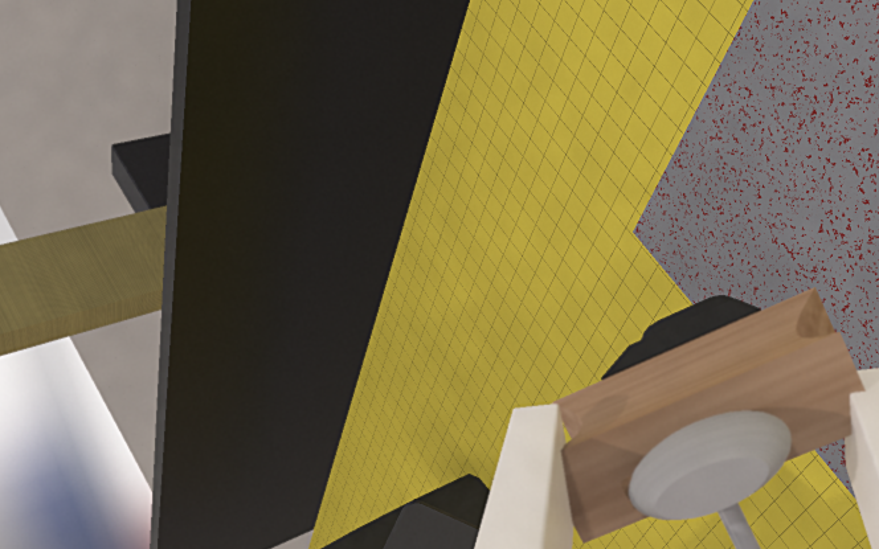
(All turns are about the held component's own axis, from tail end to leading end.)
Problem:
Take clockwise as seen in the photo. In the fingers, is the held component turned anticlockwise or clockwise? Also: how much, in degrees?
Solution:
18° anticlockwise
